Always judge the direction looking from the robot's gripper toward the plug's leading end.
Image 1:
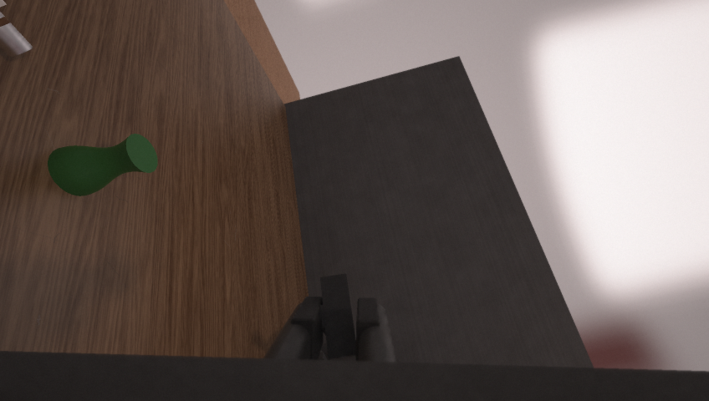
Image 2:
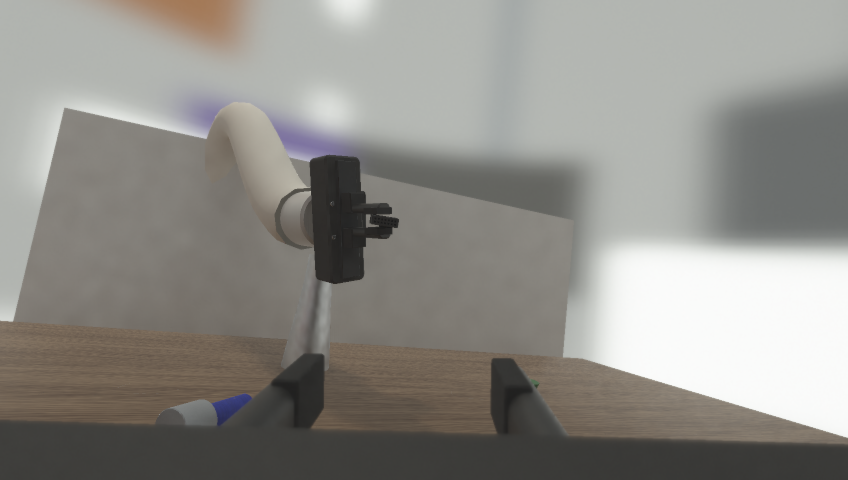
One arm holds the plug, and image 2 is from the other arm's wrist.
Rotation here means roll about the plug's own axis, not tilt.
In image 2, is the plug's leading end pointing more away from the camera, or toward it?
toward

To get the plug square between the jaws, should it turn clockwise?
yes
